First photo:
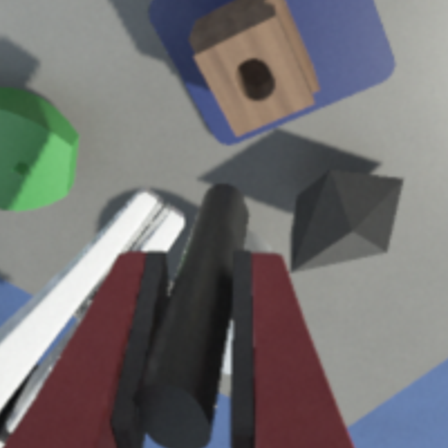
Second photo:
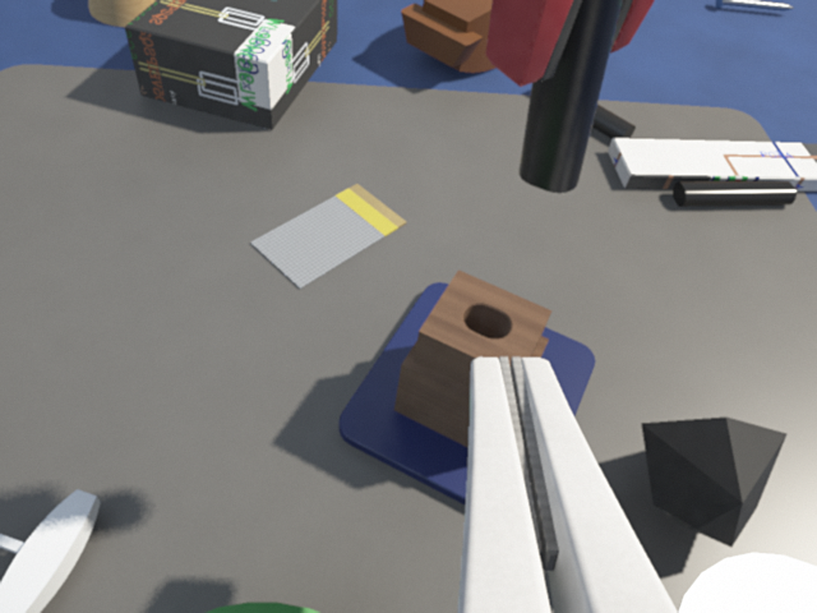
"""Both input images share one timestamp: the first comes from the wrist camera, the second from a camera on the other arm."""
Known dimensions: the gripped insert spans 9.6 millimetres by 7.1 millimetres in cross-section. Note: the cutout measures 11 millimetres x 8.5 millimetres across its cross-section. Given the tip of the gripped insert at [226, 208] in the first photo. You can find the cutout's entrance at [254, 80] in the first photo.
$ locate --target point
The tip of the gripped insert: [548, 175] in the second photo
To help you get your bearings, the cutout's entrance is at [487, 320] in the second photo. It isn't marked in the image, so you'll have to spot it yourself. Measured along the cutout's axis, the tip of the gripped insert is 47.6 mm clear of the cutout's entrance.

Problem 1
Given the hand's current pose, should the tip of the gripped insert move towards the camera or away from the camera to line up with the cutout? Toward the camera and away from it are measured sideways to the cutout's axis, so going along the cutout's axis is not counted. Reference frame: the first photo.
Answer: towards
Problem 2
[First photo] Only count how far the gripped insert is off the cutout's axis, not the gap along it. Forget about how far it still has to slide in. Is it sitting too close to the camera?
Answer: No
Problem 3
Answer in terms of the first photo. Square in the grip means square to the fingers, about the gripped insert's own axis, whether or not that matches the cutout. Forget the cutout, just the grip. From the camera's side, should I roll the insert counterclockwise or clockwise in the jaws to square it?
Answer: clockwise
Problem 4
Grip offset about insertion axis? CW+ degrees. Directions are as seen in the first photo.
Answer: -19°
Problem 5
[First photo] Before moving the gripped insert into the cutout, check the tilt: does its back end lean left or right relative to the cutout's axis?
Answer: left
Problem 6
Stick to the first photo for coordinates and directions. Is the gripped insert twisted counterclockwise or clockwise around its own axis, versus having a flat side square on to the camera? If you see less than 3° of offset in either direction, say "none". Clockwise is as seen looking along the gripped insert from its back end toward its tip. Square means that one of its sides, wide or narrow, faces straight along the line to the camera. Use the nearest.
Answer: counterclockwise
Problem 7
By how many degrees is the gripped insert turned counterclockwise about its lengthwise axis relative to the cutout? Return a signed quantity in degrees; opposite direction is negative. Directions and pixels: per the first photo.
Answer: -5
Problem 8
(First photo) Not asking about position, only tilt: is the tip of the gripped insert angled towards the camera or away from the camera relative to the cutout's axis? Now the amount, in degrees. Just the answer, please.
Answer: away, 4°
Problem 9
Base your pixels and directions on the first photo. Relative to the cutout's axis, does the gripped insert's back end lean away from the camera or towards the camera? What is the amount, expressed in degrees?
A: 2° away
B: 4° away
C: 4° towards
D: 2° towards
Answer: C
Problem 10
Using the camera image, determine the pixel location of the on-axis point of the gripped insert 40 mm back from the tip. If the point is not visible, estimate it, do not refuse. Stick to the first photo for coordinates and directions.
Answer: [178, 391]
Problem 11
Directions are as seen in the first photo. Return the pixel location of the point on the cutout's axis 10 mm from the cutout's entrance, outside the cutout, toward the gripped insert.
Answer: [254, 95]
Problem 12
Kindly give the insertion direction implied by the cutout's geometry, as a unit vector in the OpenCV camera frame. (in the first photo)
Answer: [0.13, -0.50, 0.85]
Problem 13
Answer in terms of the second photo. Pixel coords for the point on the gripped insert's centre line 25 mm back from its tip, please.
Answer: [578, 21]
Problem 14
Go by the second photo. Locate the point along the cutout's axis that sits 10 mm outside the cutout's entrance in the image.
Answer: [496, 291]
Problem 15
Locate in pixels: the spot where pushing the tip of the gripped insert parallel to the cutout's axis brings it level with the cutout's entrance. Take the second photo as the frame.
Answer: [489, 348]
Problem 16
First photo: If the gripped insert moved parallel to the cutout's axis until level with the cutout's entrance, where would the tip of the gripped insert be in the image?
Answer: [235, 103]
